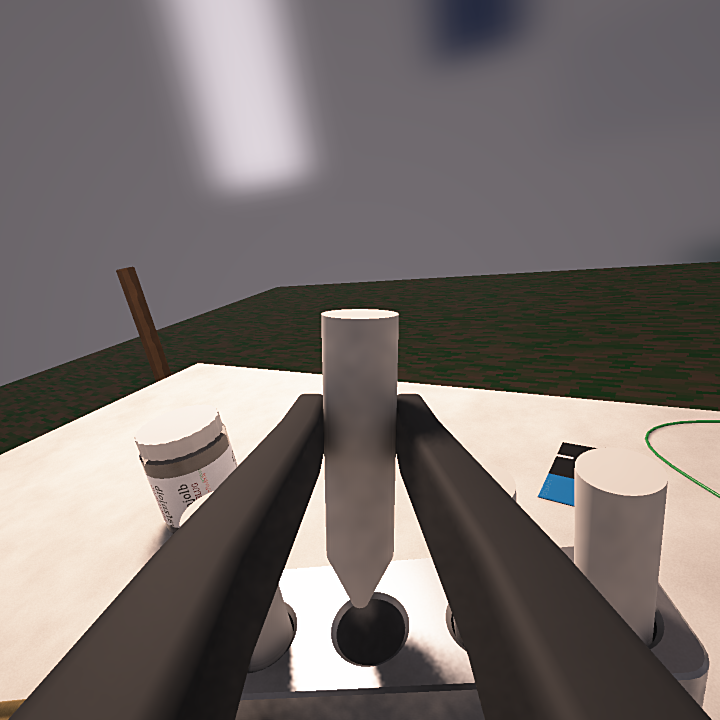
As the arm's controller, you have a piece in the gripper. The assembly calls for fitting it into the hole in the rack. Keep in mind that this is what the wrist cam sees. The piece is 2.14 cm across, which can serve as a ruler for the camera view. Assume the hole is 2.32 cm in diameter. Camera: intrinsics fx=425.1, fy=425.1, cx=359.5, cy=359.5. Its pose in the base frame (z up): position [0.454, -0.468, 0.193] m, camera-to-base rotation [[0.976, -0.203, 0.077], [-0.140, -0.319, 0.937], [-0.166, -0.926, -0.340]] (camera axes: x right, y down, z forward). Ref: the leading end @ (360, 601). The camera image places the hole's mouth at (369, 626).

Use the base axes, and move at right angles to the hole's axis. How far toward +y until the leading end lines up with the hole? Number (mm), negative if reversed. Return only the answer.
-2.1
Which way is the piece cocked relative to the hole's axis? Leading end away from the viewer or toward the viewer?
Toward
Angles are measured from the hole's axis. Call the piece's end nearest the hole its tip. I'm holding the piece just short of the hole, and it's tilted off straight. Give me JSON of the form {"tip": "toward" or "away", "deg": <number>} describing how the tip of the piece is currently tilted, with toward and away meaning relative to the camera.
{"tip": "toward", "deg": 5}
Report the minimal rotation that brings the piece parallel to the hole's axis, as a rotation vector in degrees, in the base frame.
[5, -10, 0]
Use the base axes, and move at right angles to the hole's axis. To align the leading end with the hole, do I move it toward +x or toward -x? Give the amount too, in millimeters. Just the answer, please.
+x, 1.5 mm
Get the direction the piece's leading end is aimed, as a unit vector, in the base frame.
[-0.18, -0.09, -0.98]
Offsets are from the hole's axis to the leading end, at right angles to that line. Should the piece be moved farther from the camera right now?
No
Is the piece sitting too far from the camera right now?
Yes
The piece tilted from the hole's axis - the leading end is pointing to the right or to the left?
Left
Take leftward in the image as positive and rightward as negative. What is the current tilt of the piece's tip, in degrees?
11°
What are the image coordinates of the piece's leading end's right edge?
(367, 600)
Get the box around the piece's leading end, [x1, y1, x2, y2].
[351, 595, 368, 608]
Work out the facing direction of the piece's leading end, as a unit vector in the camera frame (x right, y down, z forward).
[0.00, 0.97, 0.23]
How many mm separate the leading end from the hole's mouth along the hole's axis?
9.0 mm
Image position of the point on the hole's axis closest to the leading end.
(365, 606)
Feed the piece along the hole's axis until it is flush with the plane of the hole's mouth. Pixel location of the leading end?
(364, 621)
